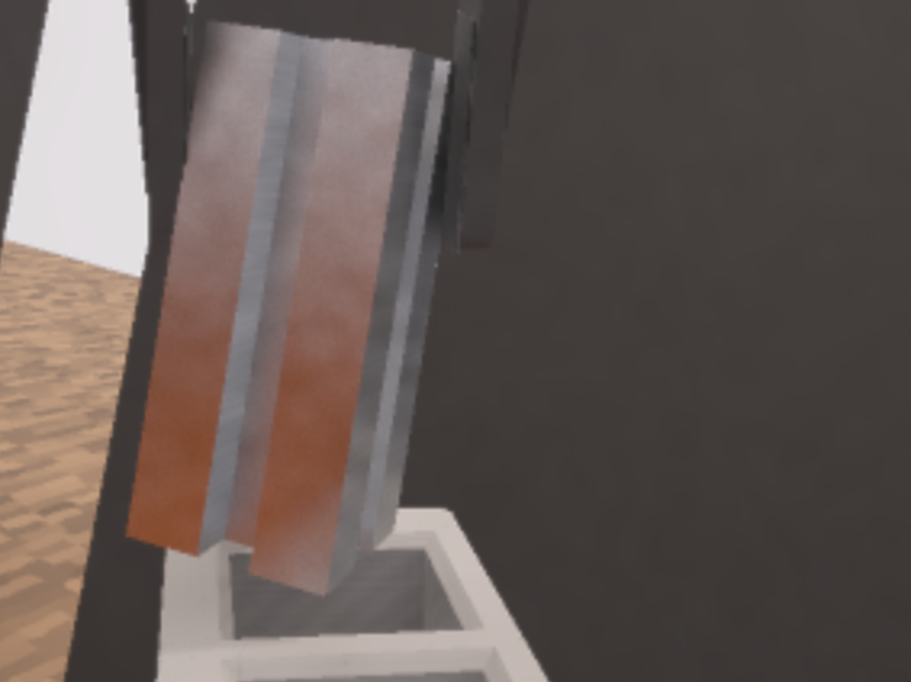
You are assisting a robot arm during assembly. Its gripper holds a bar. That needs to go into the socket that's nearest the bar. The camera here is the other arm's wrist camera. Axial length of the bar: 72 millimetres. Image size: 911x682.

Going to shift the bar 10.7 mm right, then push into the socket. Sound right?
Not yet. Tilt the bar's rear end 7.7 deg left, pivoting on its leading end. Twist it 26.9 deg counterclockwise, as seen from its rear end. Then make that move, and guide it straight in.
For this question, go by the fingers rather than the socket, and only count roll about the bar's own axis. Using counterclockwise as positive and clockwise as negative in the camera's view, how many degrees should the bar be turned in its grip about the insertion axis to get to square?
+26.9°
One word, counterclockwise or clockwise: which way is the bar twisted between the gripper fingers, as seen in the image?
clockwise
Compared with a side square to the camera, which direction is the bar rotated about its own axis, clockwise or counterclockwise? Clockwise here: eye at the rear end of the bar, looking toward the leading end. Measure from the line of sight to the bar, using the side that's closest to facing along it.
Clockwise
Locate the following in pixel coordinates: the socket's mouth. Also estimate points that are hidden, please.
[339, 579]
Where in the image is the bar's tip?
[267, 532]
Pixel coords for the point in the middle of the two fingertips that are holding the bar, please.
[319, 245]
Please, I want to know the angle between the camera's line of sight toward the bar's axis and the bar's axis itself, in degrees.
69.6
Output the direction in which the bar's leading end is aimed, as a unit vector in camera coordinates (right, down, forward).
[-0.16, 0.99, 0.02]
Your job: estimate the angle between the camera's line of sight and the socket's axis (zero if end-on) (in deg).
67.2
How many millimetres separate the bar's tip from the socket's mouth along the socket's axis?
6.7 mm
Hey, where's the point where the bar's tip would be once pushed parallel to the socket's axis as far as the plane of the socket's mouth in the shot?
[266, 578]
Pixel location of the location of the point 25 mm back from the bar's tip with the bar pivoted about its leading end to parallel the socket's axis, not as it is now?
[270, 364]
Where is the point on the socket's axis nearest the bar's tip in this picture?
[340, 534]
